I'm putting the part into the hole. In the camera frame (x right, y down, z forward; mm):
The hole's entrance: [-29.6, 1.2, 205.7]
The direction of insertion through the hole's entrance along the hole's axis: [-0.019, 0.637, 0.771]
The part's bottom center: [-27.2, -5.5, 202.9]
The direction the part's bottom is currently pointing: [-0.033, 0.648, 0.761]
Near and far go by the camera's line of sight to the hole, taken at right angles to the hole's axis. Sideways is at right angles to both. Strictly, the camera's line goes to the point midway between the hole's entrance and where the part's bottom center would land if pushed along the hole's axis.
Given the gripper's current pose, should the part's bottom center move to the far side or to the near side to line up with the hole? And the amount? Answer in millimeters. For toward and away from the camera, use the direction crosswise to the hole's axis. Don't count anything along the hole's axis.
Near side, 2.9 mm
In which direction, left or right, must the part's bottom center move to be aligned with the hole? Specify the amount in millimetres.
Left, 2.9 mm
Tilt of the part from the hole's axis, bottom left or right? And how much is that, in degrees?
Left, 1°
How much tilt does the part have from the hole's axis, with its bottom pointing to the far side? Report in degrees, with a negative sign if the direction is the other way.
-1
